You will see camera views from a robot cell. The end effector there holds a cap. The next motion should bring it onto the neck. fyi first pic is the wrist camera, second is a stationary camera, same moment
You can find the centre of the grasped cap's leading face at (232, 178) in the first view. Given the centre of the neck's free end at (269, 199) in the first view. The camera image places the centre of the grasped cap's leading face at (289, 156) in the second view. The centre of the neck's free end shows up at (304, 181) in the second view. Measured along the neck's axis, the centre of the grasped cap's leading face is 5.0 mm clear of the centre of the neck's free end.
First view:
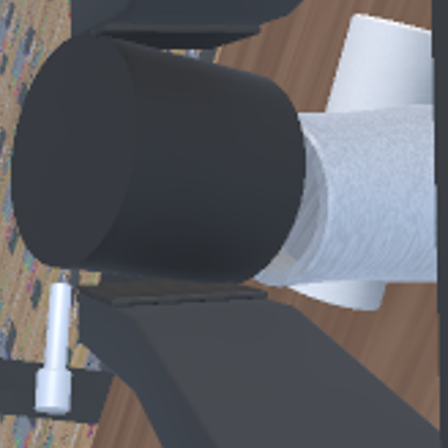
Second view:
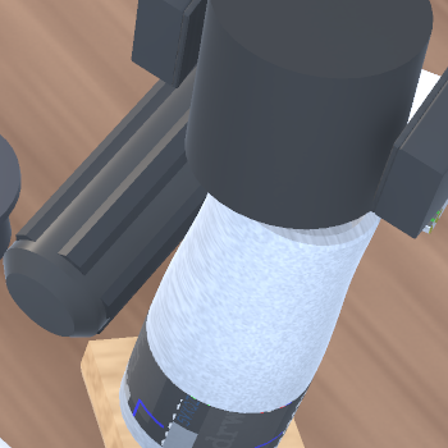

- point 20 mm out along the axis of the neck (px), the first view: (157, 205)
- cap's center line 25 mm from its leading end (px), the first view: (87, 153)
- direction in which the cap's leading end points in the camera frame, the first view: [0.81, 0.13, 0.57]
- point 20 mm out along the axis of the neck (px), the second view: (346, 88)
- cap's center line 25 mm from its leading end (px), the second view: (318, 20)
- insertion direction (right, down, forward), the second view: [-0.26, 0.54, 0.80]
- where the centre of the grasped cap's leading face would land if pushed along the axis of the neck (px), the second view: (279, 178)
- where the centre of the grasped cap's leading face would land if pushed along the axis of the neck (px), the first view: (259, 178)
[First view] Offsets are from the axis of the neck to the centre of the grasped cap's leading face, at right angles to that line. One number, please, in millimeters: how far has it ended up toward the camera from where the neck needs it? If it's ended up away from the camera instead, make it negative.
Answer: -2.1 mm
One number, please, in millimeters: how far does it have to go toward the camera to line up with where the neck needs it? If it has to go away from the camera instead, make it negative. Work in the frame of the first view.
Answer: +2.1 mm
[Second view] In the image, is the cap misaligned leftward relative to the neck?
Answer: Yes
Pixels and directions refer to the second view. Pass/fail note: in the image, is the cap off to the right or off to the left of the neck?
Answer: Off to the left
